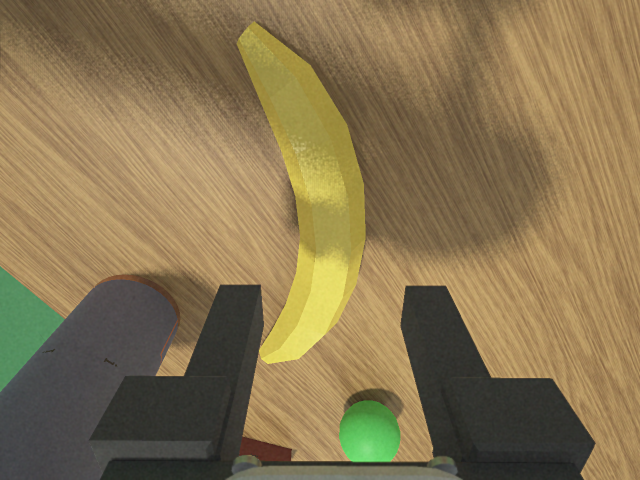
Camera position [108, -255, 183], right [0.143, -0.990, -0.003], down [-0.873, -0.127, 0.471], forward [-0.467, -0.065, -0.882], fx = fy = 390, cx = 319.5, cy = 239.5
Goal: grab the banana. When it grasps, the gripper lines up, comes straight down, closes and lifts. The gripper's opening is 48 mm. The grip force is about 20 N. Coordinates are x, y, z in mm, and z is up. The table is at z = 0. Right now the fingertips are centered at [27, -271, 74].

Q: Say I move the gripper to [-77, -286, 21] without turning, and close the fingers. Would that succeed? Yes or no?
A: No
